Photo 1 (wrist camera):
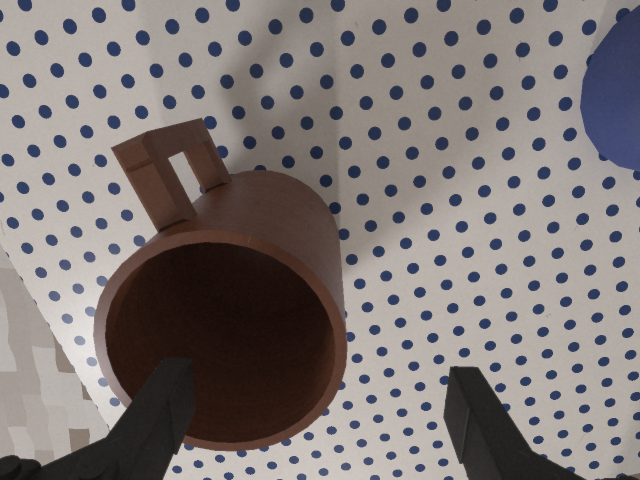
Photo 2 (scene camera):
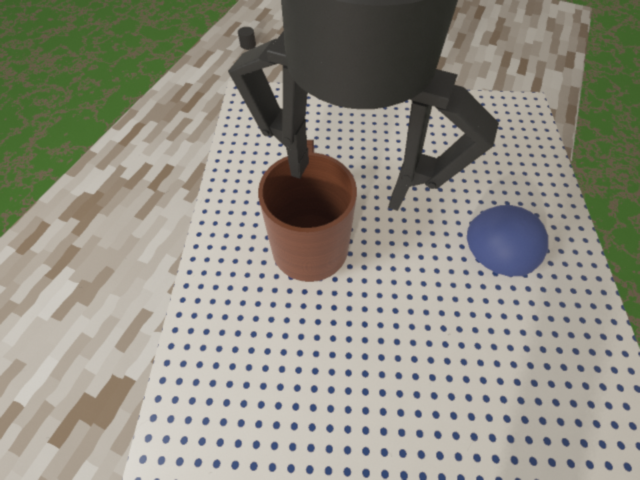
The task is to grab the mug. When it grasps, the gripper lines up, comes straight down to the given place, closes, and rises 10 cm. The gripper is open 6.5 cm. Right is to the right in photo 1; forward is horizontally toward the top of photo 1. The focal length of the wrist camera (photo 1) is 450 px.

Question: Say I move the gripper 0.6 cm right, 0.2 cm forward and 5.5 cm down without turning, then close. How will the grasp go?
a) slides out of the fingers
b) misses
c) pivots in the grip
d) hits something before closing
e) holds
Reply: e

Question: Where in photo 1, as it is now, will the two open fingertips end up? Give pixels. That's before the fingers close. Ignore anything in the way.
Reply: [251, 287] and [426, 292]

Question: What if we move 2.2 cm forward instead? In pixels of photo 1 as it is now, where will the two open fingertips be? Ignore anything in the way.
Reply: [185, 306] and [454, 314]

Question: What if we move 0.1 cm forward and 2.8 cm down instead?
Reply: [219, 324] and [424, 330]

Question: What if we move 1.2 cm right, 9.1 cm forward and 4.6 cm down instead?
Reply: [250, 19] and [476, 25]

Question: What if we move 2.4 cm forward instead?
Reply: [184, 299] and [455, 307]

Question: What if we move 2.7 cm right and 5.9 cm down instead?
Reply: [309, 287] and [480, 292]

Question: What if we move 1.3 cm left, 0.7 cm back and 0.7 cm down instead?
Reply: [157, 389] and [391, 396]
